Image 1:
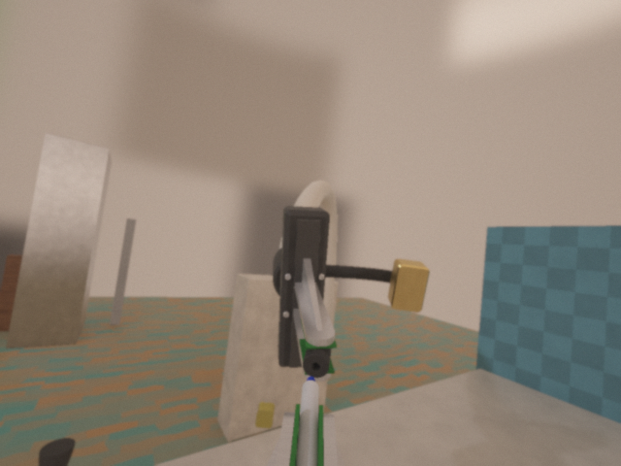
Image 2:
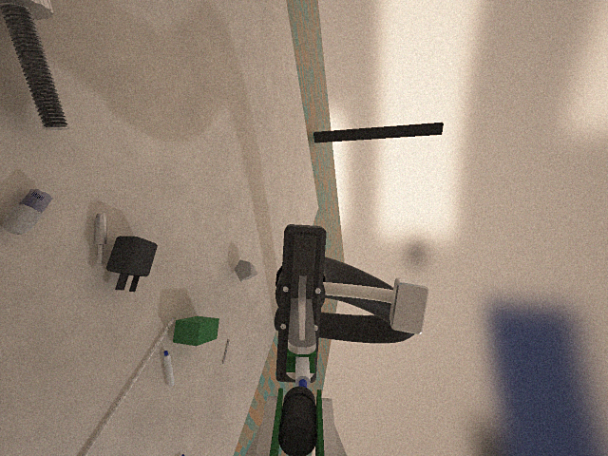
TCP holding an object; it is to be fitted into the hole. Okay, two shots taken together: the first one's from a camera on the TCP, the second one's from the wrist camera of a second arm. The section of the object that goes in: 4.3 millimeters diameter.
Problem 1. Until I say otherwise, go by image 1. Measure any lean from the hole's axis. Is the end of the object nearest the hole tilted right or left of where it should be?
left

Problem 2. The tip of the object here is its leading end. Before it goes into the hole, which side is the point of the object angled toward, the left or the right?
It's angled toward the left.

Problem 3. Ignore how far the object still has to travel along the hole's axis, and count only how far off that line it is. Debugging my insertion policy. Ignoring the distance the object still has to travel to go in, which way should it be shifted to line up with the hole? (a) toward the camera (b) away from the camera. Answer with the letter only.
b

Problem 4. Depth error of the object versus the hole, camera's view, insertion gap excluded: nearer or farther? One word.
nearer
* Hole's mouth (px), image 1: (315, 366)
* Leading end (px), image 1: (310, 379)
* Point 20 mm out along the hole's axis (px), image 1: (309, 394)
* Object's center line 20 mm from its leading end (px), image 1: (309, 415)
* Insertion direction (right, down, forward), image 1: [0.13, -0.20, 0.97]
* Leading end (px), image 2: (302, 389)
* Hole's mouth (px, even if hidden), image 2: (299, 402)
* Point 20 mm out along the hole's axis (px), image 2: (300, 379)
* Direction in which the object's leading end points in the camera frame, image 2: [0.04, 0.09, -1.00]
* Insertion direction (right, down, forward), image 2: [0.01, -0.03, -1.00]
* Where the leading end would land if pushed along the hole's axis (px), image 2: (302, 403)
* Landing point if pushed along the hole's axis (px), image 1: (314, 364)
